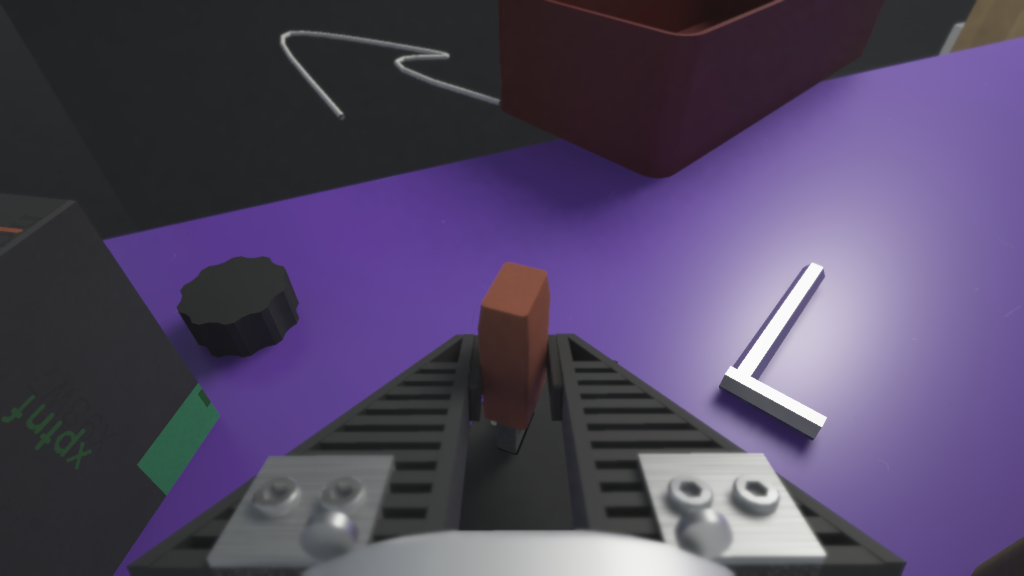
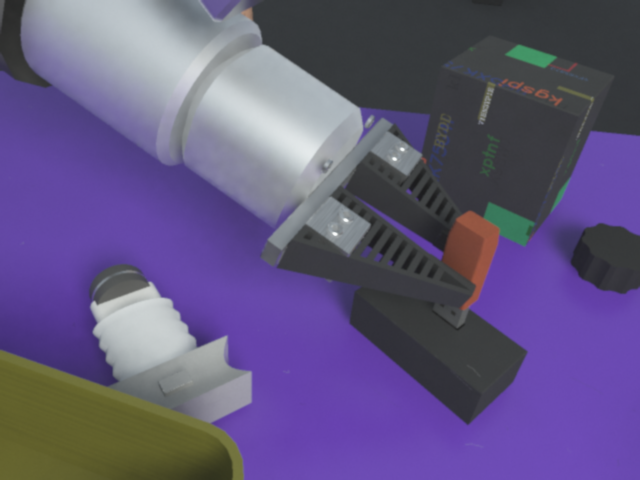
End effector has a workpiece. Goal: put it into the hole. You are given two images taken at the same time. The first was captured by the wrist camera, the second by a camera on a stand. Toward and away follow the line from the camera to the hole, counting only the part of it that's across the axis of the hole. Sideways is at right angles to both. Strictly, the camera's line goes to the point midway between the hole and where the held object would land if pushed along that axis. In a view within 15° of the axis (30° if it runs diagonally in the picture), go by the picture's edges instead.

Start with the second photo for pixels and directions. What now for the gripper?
It's lined up and straight, so slide it straight in.
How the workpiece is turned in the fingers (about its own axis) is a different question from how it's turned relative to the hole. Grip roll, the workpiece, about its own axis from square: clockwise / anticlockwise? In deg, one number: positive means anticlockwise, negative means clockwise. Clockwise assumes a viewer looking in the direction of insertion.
-20
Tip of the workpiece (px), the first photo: [515, 429]
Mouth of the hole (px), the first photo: [516, 429]
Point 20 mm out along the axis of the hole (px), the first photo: [515, 376]
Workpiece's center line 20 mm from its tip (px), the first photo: [515, 376]
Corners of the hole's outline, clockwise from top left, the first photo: [515, 405], [535, 411], [517, 455], [496, 448]
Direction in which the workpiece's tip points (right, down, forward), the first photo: [0.00, 0.73, 0.68]
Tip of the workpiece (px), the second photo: [448, 316]
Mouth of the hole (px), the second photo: [448, 317]
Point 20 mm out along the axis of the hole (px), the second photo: [460, 280]
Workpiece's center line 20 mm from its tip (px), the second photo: [460, 279]
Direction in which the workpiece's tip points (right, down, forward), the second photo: [-0.07, 0.75, 0.65]
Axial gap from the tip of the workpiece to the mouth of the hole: 0.4 mm
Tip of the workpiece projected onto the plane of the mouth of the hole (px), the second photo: [447, 317]
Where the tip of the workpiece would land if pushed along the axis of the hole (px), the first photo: [515, 430]
